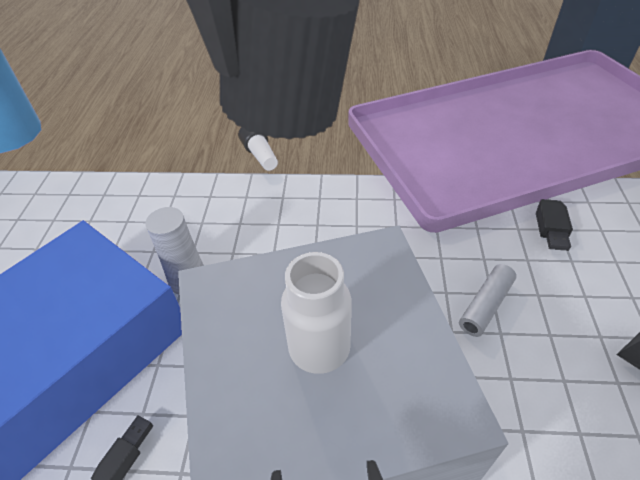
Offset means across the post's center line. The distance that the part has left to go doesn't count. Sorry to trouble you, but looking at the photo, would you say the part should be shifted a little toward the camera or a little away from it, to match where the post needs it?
away
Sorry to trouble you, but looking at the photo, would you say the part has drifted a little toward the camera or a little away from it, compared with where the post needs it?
toward
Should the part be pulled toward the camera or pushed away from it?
pushed
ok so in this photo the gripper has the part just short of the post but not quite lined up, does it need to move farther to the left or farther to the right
farther to the right
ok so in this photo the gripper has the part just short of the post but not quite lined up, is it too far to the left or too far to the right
too far to the left
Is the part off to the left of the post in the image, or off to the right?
It's off to the left.
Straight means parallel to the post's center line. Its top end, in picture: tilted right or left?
right
